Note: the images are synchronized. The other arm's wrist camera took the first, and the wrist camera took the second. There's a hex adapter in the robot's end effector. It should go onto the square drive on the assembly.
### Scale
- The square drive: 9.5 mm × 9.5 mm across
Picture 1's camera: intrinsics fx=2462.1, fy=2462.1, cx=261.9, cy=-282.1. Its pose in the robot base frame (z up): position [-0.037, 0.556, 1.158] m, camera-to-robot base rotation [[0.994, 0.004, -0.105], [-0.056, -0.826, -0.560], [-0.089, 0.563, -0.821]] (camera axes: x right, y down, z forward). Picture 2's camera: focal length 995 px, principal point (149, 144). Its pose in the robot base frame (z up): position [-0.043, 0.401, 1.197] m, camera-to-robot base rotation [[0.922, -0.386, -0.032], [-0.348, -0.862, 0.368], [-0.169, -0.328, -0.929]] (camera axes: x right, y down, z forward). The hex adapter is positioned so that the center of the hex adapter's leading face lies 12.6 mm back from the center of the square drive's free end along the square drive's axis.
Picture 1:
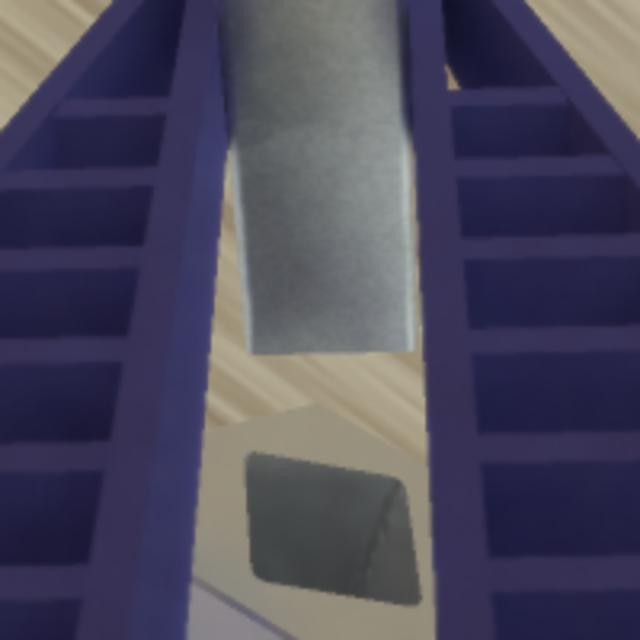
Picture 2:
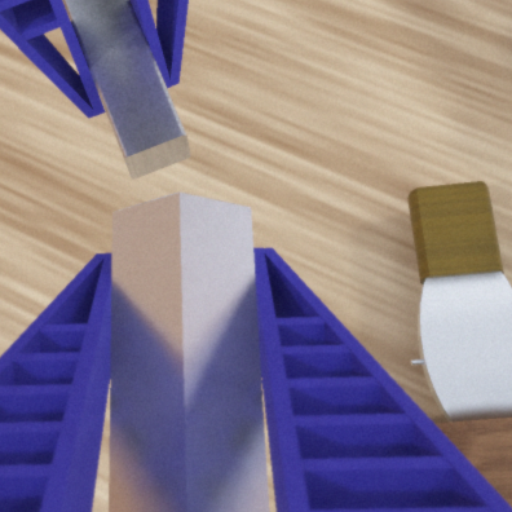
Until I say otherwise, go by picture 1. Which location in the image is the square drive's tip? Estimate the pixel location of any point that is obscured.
(331, 287)
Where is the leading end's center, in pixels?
(331, 527)
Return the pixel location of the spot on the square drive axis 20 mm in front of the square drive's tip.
(344, 519)
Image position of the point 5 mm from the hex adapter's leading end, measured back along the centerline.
(305, 590)
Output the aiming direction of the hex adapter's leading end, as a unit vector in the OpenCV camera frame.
[0.28, -0.86, -0.42]
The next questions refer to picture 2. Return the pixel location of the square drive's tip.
(158, 157)
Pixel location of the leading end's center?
(183, 224)
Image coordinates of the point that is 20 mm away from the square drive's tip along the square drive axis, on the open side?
(209, 283)
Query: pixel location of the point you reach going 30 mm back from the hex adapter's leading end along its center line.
(188, 453)
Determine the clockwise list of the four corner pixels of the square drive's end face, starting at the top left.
(123, 158), (186, 133), (191, 157), (132, 180)
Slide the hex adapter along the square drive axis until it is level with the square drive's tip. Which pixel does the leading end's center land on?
(150, 143)
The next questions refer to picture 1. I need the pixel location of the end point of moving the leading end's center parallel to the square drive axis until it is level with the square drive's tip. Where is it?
(321, 376)
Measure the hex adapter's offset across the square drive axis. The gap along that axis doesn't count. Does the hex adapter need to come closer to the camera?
No.
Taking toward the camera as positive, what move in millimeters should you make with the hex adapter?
-6.3 mm
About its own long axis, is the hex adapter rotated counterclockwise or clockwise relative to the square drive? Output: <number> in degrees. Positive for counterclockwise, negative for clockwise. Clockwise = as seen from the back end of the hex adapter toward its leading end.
-3
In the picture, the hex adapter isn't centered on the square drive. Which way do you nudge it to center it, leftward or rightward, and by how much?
Rightward, 0.8 mm
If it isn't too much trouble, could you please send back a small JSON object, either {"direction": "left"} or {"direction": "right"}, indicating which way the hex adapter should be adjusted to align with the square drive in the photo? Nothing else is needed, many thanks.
{"direction": "right"}
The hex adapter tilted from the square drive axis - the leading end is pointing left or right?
right
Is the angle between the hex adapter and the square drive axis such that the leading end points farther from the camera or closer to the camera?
farther
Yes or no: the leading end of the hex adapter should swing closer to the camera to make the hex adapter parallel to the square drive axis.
yes
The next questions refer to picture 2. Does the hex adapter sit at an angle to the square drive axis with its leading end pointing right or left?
right
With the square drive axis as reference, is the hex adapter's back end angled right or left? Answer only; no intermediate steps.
left
